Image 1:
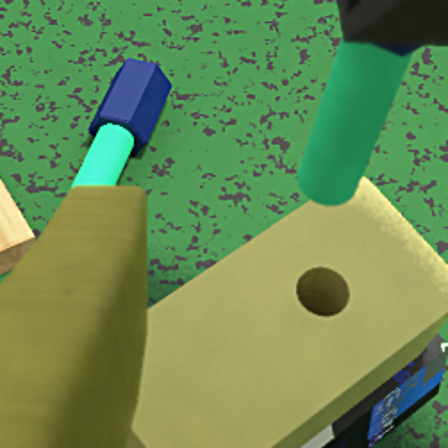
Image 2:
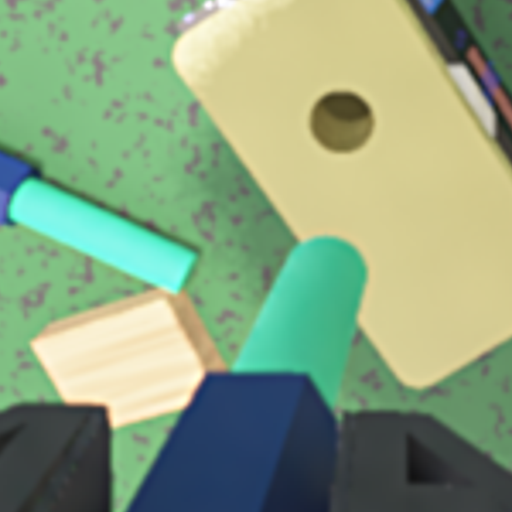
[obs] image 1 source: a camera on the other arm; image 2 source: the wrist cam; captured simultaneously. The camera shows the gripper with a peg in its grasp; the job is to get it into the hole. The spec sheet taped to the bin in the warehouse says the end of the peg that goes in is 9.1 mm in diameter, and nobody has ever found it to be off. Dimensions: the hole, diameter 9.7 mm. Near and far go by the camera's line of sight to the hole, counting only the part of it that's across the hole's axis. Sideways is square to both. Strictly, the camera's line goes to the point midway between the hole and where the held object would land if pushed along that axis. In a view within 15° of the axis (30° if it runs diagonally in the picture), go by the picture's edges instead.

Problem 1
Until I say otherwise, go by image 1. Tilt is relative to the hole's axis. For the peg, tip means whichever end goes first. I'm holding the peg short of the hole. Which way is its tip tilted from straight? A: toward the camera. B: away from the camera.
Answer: A
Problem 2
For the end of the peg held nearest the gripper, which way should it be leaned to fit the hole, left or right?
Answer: right
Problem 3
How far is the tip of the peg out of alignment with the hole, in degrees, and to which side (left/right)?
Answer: 2 degrees, right
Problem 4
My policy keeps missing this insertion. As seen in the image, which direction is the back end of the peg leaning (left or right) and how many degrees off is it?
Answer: Left, 2 degrees
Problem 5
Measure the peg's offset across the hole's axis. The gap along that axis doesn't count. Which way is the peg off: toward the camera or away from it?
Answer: Toward the camera, 4.7 mm.
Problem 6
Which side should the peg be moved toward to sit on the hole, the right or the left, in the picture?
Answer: right
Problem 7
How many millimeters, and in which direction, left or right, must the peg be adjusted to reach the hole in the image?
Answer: 7.0 mm, right
